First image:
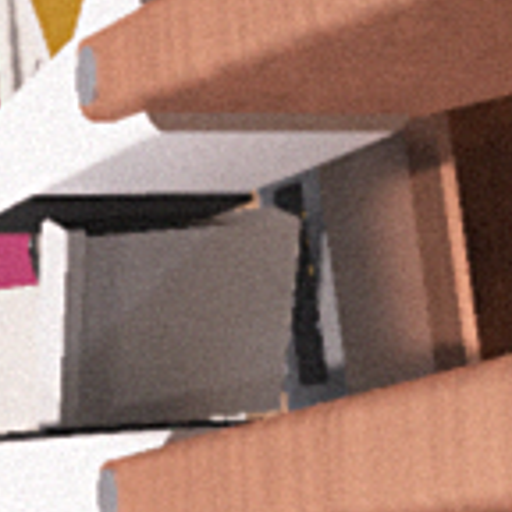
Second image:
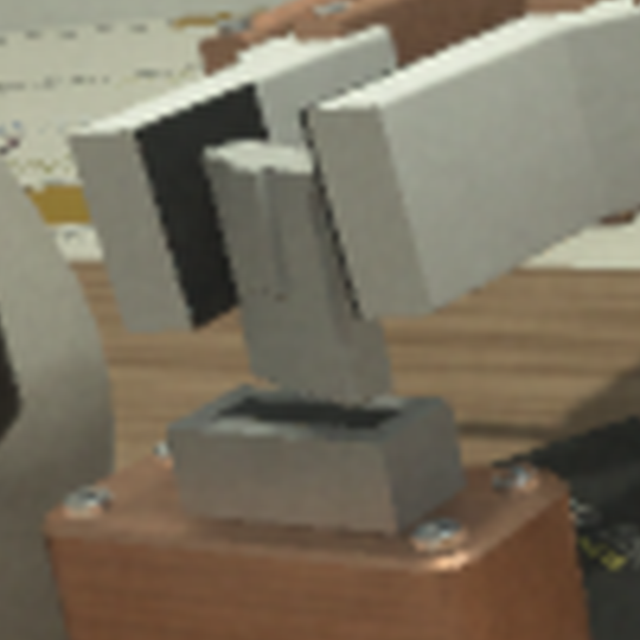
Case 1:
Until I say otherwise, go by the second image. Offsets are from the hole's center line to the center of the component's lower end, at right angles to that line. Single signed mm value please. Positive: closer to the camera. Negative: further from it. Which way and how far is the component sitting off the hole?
1.0

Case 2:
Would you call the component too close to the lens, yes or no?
Yes

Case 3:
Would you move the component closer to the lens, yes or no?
No

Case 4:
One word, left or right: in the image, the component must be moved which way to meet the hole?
left

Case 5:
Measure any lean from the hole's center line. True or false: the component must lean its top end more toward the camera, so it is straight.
True
